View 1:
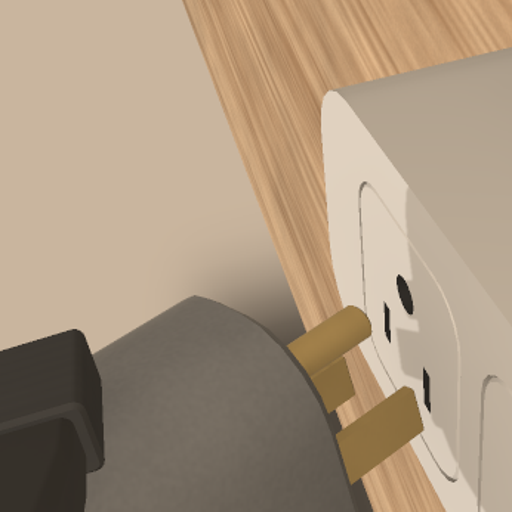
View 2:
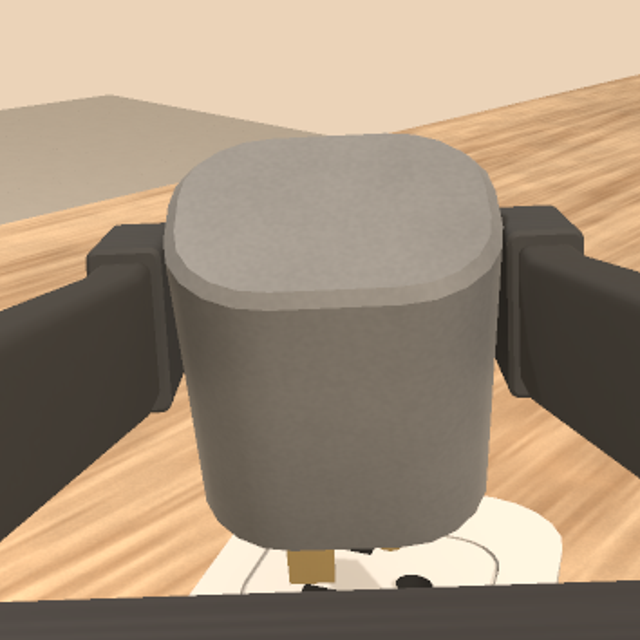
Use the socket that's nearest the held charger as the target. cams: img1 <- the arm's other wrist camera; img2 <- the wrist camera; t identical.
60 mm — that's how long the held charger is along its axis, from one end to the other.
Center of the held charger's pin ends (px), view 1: [371, 357]
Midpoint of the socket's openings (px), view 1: [405, 327]
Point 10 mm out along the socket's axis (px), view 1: [331, 345]
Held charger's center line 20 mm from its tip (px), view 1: [256, 436]
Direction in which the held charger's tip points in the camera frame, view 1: [0.83, -0.40, 0.38]
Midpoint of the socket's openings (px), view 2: [373, 576]
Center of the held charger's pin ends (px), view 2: [348, 540]
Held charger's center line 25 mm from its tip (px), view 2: [342, 422]
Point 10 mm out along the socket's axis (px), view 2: [378, 512]
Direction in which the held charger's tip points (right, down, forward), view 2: [0.06, 0.76, 0.64]
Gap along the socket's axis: 0.47 cm
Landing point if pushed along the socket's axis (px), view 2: [346, 570]
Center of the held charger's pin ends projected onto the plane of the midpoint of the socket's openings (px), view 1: [405, 348]
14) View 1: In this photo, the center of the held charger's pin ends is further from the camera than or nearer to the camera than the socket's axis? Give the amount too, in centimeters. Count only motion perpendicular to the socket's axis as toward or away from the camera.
0.30 cm further
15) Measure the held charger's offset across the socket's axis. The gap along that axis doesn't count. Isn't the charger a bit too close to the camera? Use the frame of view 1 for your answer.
No
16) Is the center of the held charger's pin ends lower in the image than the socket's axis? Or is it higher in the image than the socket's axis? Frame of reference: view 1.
Lower
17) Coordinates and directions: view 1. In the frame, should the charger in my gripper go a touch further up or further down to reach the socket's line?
up
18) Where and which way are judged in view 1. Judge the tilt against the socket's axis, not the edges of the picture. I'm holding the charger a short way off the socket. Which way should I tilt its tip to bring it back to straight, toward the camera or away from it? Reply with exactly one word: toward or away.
toward
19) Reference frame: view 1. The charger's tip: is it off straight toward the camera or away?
Away, by 17.8°.
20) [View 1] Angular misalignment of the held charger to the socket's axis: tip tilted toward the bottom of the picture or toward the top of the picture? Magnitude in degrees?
17.3° up
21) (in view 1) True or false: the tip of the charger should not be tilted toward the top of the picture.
True
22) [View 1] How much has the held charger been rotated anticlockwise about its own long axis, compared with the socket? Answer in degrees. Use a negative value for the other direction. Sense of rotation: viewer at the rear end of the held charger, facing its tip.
17.2
